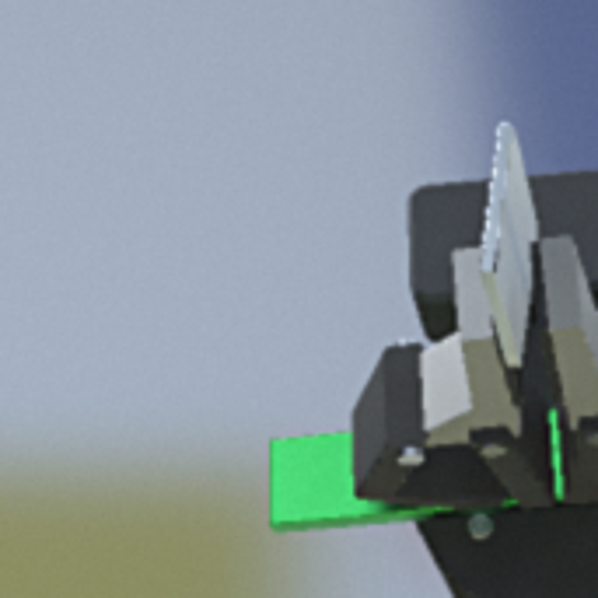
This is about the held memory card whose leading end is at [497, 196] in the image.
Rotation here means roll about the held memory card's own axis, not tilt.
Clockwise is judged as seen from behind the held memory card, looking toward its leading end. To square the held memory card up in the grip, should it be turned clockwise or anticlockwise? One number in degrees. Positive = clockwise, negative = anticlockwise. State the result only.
13
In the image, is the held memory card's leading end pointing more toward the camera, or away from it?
Toward
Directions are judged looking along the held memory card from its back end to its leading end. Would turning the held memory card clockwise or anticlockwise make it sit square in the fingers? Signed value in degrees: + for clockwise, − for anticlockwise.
13
